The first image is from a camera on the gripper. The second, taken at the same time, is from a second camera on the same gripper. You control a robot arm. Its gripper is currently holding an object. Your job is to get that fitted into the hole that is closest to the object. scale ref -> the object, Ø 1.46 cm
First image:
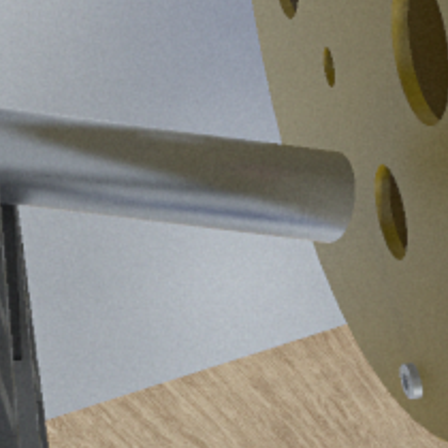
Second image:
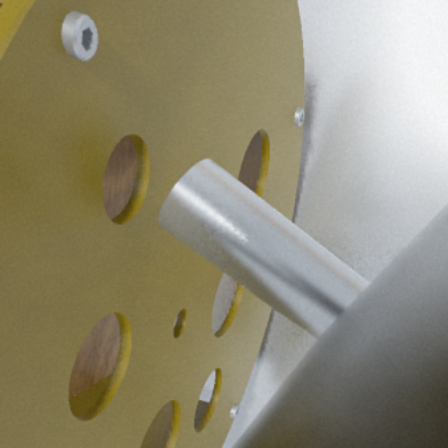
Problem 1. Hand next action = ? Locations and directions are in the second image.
Tilt the object's rear end 21° up in the image and 4° towards the camera, pivoting on its tip. Move the object 0.11 cm down in the image and 0.45 cm towards the camera. Then push it straight in.
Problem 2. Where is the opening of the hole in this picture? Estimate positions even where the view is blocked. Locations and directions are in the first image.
(390, 212)
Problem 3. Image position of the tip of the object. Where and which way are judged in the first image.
(331, 196)
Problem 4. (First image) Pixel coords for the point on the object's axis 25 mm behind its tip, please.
(180, 177)
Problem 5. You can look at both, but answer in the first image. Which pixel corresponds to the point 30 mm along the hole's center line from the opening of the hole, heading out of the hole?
(193, 236)
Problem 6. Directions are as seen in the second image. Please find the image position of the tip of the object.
(186, 193)
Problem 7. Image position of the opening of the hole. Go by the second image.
(127, 180)
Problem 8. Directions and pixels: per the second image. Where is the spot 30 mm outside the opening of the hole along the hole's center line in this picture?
(307, 240)
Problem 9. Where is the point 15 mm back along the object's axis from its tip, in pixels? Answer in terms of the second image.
(260, 249)
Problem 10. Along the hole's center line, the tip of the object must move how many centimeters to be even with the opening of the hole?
0.76 cm
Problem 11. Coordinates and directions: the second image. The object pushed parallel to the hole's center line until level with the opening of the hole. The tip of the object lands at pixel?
(141, 178)
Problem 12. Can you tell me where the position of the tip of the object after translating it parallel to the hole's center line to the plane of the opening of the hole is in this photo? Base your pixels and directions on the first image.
(380, 190)
